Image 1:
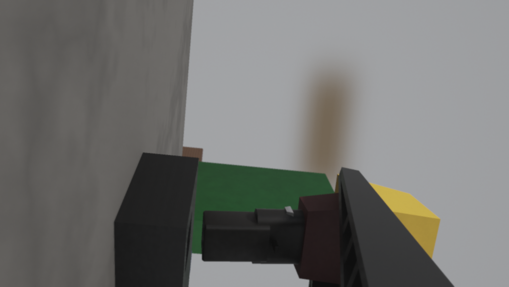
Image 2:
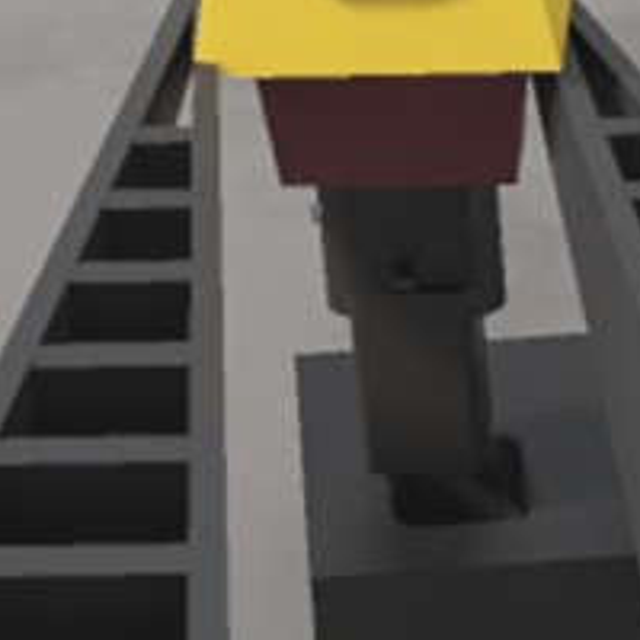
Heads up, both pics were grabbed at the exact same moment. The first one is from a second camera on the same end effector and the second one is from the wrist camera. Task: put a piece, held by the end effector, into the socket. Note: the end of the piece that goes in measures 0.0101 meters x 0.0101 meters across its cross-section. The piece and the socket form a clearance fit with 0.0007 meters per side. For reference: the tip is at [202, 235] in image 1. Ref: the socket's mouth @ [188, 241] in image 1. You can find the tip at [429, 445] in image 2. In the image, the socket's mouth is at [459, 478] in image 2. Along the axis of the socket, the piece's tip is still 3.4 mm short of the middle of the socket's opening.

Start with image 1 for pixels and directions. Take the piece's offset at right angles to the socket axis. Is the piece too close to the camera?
Yes.
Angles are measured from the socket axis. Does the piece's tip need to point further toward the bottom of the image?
No
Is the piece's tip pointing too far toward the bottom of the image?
Yes
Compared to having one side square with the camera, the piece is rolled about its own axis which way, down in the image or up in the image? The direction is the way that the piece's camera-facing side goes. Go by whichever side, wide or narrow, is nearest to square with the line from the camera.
down
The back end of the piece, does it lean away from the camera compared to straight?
Yes
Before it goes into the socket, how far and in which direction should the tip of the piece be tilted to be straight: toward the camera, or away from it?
3° away from the camera
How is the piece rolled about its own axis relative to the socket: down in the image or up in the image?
up
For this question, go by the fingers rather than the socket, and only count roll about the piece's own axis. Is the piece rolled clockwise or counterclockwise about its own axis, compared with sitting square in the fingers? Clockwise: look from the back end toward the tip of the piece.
clockwise
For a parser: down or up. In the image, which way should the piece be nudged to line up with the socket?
down
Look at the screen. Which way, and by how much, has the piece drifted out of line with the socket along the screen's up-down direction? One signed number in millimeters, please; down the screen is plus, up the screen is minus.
-1.9 mm
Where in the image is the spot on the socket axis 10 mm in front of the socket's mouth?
[227, 244]
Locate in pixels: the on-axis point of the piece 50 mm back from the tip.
[386, 238]
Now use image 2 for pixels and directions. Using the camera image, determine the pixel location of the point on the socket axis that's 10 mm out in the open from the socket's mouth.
[452, 376]
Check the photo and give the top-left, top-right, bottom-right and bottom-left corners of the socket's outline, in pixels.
[386, 442], [518, 433], [536, 515], [396, 526]
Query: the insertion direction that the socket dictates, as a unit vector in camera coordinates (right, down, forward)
[0.09, 0.95, 0.30]
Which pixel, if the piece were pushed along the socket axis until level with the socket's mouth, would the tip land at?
[431, 479]
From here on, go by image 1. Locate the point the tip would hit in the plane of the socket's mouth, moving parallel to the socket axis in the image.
[189, 234]
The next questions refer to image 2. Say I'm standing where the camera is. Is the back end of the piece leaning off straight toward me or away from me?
Away
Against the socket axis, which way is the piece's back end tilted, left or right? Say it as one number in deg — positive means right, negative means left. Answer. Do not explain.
-1
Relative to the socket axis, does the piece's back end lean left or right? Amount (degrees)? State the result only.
left, 1 deg
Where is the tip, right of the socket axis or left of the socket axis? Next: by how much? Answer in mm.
left, 2.4 mm
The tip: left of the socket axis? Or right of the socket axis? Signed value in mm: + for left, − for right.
2.4
